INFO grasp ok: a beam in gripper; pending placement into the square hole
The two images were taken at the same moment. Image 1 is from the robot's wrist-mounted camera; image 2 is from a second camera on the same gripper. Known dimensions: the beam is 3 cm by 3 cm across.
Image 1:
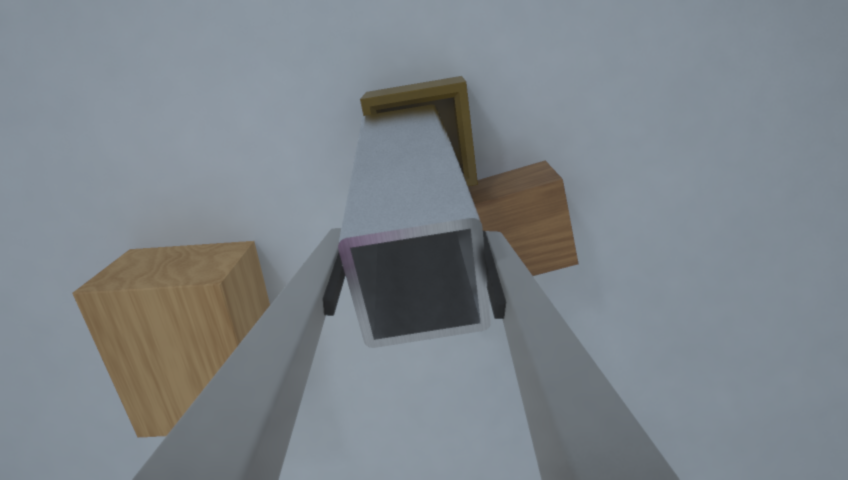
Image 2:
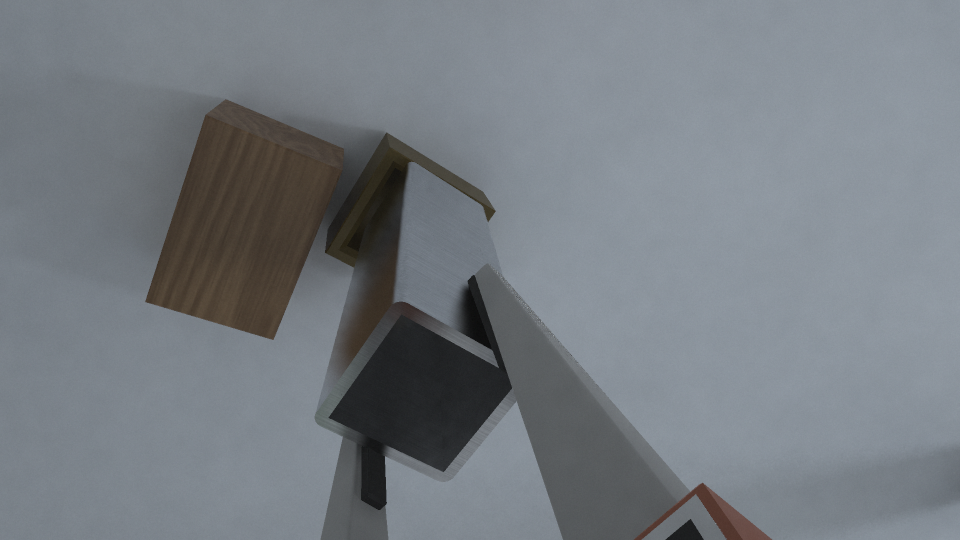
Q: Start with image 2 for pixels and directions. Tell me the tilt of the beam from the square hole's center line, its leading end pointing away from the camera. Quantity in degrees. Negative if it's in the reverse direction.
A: 1.7
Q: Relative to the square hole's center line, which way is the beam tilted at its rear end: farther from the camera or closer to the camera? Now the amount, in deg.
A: 1.7° closer
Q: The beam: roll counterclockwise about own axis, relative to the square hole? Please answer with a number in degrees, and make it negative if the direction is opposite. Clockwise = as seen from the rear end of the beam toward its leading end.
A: -0.5
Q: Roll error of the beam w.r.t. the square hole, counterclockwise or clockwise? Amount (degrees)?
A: 0.5° clockwise
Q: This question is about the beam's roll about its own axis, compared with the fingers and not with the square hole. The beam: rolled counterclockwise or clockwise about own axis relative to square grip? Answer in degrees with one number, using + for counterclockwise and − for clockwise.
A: 9.8
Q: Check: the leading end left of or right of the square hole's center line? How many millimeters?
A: 5.1 mm right
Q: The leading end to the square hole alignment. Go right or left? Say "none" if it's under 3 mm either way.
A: Left
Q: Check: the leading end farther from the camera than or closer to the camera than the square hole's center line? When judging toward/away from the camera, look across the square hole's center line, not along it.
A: Closer
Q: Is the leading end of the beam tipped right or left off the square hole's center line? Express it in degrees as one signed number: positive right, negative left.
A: 5.6
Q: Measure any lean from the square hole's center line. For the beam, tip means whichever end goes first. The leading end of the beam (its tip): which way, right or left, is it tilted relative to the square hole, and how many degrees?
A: Right, 5.6°
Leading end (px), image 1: [404, 147]
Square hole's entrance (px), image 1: [421, 143]
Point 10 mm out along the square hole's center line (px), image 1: [421, 149]
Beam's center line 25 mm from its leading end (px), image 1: [407, 168]
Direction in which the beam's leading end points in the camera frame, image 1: [-0.06, -0.49, 0.87]
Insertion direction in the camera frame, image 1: [0.00, -0.42, 0.91]
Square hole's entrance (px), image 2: [411, 232]
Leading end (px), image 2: [424, 220]
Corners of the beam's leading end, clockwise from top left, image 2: [409, 158], [486, 208], [437, 277], [361, 233]
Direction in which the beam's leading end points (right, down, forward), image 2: [-0.08, -0.40, 0.91]
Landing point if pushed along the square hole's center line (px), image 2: [423, 217]
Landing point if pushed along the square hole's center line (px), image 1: [405, 145]
